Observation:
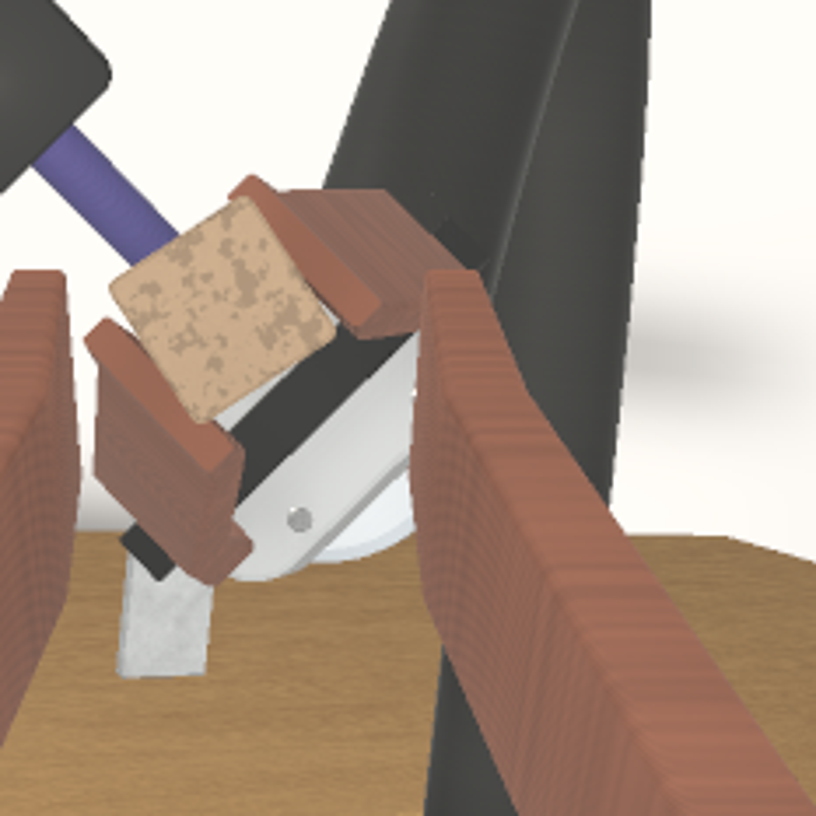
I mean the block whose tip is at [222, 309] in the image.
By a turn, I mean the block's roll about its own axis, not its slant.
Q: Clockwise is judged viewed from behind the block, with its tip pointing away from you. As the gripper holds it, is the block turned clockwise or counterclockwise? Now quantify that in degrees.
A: Counterclockwise, 11°
